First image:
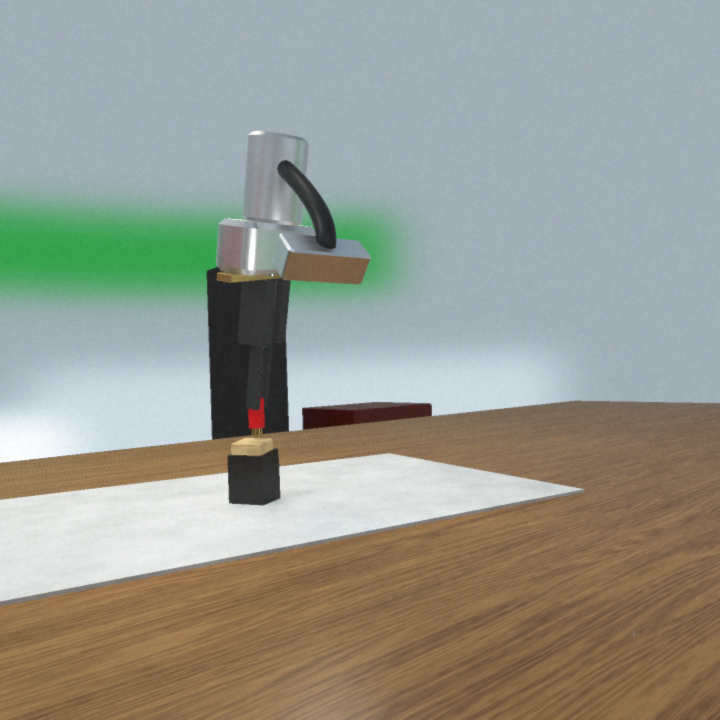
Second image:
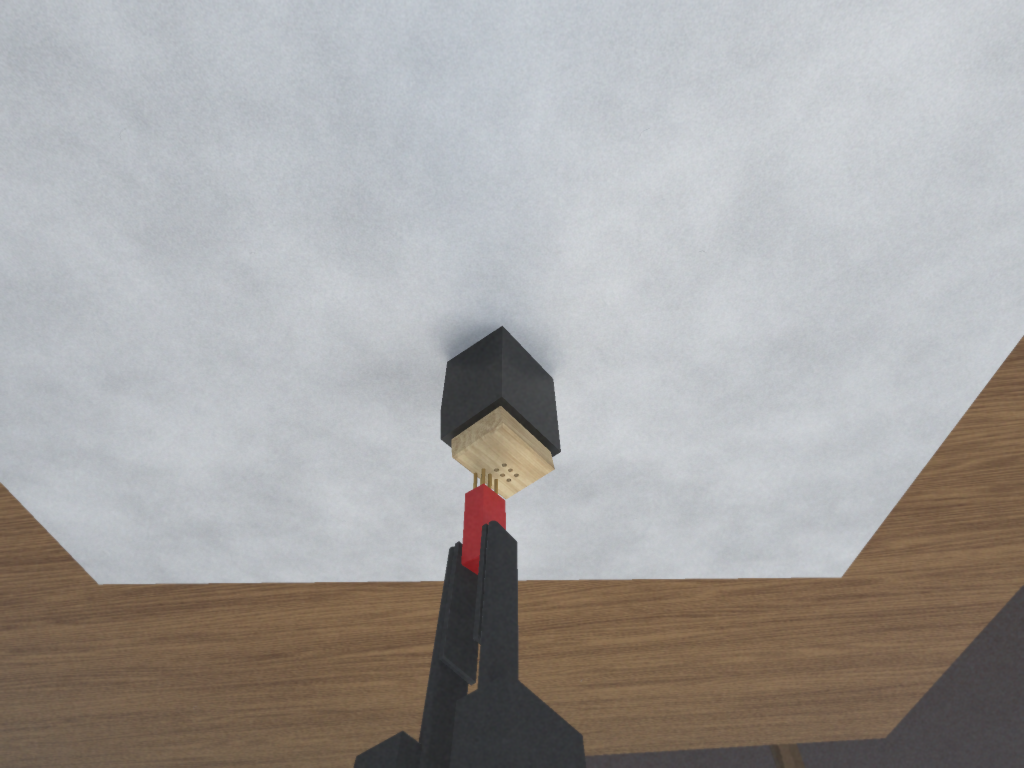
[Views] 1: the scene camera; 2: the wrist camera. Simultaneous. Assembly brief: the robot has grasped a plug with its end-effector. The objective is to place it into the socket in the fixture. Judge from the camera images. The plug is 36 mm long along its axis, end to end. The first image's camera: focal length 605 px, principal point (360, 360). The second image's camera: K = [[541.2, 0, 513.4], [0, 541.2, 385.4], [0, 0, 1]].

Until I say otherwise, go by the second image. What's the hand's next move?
Swing the plug's rear end 5° right and 3° closer to the camera, pivoting on its tip. Move the plug 7.3 mm right and 0.8 mm farther from the camera. Then push it straight in.
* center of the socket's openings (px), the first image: (249, 440)
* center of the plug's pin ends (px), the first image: (257, 437)
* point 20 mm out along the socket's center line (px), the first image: (247, 418)
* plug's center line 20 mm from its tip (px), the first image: (256, 415)
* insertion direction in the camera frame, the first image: [0.08, 0.99, 0.09]
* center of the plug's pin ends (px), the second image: (485, 477)
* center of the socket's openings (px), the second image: (506, 473)
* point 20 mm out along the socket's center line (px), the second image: (512, 517)
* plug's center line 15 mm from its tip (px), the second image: (485, 512)
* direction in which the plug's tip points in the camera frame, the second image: [-0.02, -0.64, 0.77]
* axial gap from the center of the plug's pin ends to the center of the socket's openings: 1.5 mm
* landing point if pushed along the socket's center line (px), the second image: (485, 473)
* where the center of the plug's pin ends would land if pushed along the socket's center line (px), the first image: (257, 439)
